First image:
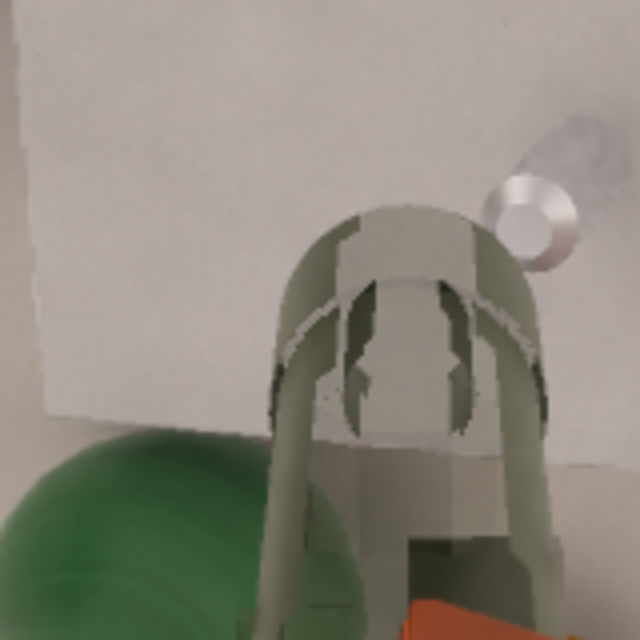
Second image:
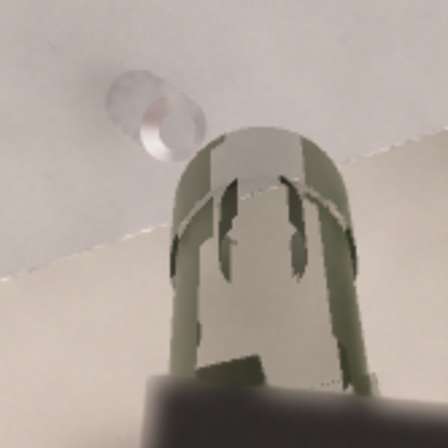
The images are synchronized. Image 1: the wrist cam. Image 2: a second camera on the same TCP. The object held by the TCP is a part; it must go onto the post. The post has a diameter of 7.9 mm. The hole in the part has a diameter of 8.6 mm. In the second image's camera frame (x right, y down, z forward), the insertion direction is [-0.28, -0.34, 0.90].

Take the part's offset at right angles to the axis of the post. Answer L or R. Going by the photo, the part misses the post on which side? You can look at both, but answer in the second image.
R

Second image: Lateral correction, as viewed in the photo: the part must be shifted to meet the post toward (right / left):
Left

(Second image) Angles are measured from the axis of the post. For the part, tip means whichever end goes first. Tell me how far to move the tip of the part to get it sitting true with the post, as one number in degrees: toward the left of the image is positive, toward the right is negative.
16°

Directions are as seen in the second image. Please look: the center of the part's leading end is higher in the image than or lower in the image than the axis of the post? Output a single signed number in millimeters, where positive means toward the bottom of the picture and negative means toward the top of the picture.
2

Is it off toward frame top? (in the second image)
No

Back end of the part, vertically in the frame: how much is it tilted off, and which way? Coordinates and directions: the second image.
5°, down
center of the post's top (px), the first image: [524, 230]
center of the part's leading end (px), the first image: [408, 330]
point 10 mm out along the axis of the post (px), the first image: [489, 270]
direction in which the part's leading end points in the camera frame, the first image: [0.00, -0.44, 0.90]
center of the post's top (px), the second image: [177, 131]
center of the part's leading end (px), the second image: [261, 210]
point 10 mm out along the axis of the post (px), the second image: [200, 148]
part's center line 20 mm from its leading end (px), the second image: [264, 278]
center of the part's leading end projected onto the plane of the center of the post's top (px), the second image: [182, 151]
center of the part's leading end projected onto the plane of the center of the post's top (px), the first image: [524, 200]

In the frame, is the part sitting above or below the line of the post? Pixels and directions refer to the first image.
Above

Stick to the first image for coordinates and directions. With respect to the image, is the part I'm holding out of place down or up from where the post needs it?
up
